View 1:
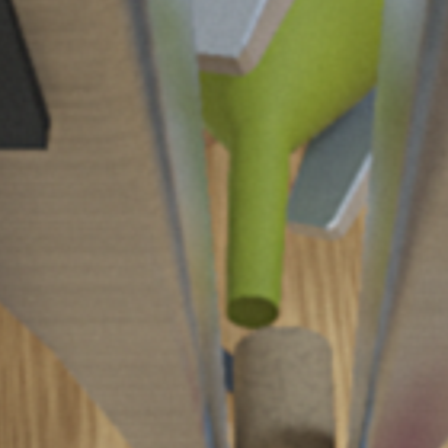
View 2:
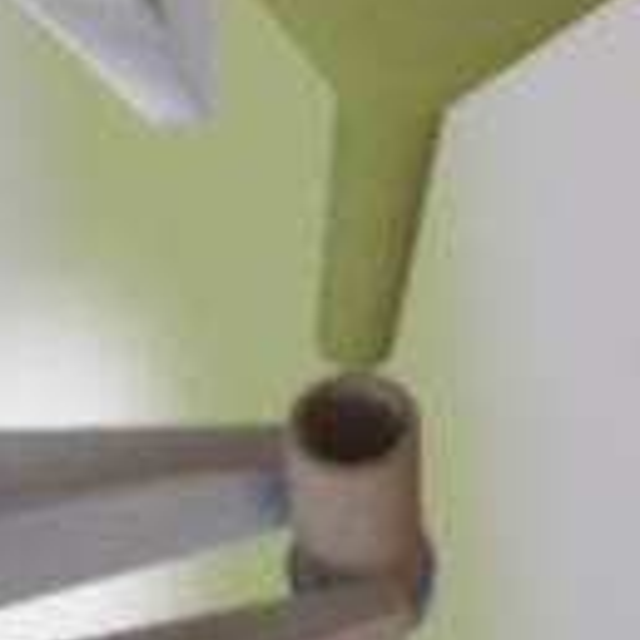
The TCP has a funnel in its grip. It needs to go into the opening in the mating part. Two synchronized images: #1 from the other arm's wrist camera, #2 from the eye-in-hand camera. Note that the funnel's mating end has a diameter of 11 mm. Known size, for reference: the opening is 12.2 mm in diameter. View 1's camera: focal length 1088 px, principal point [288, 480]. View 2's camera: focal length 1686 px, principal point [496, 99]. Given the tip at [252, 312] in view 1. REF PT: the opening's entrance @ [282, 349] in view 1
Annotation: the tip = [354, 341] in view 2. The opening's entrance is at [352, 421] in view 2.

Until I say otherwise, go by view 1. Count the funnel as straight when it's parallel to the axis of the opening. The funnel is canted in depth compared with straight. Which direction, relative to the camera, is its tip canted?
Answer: Toward the camera
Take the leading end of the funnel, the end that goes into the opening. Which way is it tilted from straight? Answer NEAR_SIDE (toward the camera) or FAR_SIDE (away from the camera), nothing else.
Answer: NEAR_SIDE
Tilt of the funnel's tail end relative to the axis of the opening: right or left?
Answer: right
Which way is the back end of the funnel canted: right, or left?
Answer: It's canted right.
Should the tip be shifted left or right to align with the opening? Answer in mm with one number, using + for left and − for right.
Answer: -4.6
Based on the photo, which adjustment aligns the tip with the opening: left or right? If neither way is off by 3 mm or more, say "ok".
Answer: right
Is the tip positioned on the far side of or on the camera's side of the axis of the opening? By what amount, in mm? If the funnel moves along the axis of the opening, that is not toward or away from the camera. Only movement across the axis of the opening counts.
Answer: far side, 1.9 mm
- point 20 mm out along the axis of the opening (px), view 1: [279, 239]
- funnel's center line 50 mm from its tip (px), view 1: [262, 92]
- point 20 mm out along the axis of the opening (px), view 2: [345, 298]
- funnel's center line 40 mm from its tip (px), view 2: [396, 63]
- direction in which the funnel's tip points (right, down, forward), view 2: [-0.15, 0.75, 0.64]
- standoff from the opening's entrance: 7.7 mm
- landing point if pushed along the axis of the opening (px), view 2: [357, 386]
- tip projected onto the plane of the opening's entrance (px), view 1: [253, 355]
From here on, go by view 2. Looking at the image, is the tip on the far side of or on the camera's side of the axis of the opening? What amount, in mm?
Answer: far side, 5.0 mm
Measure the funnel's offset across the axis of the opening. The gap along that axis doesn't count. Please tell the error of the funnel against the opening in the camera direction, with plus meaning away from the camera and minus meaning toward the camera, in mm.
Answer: +5.0 mm
